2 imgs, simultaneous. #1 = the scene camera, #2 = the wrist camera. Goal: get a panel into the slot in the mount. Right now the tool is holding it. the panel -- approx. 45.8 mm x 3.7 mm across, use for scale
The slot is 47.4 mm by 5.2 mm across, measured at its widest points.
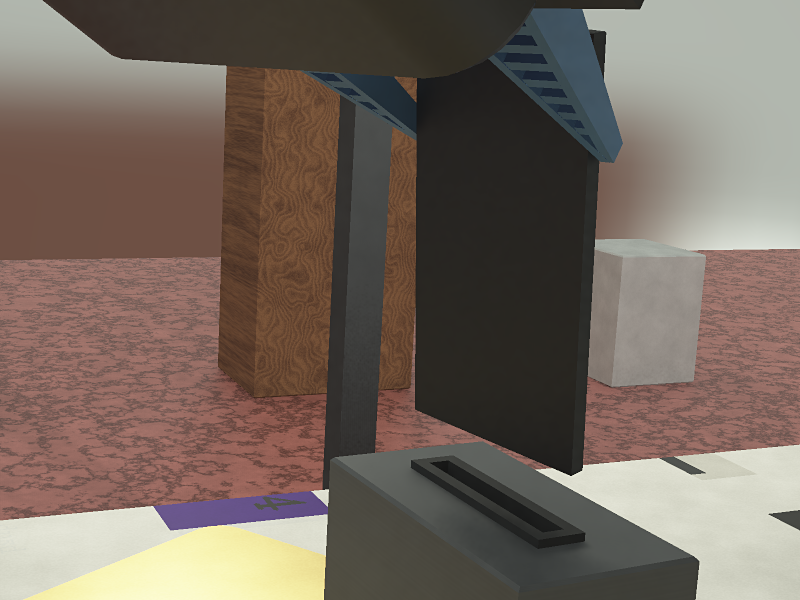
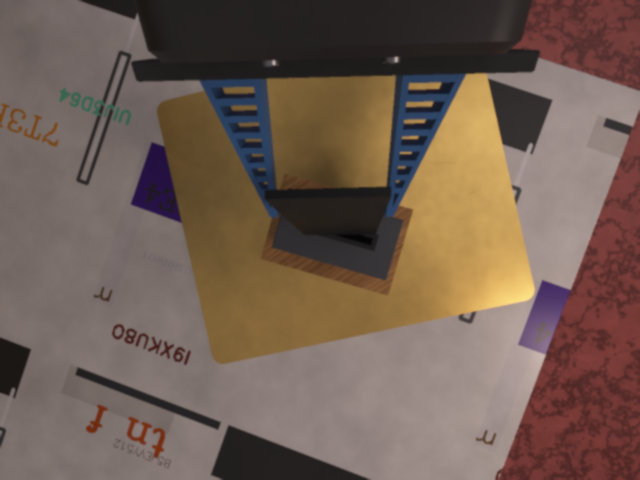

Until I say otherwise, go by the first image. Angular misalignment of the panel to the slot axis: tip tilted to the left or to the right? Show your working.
Tip at (494, 439)
50 mm back along its center line: (500, 218)
If it were straight, that would be at (510, 211)
The difference has a component of 9.2 px to the left
At about 4.81 px/mm, that's 9.2 / 4.81 = 1.9 mm
Its back end leans asin(1.9 / 50) = 2° that way, so its tip points to the right
Answer: Right

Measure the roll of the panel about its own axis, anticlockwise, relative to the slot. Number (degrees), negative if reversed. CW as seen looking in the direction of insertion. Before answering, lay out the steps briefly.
Across its tip, its midline runs from (420, 407) to (576, 474)
Matched to the slot, that would run from (442, 401) to (553, 482)
So it's rolled about 16° anticlockwise
Answer: 16

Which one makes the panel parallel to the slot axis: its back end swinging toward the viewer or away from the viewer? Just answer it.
Away
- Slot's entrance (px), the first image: (492, 493)
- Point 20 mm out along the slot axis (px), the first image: (498, 406)
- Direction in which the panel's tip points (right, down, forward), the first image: [0.00, 0.94, 0.33]
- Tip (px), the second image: (339, 231)
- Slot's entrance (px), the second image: (338, 232)
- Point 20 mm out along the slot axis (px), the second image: (339, 231)
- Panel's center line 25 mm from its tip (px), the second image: (337, 225)
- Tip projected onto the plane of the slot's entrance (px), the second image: (339, 232)
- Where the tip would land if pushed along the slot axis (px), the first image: (490, 493)

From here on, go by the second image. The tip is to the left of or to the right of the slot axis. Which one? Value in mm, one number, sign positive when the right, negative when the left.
0.3
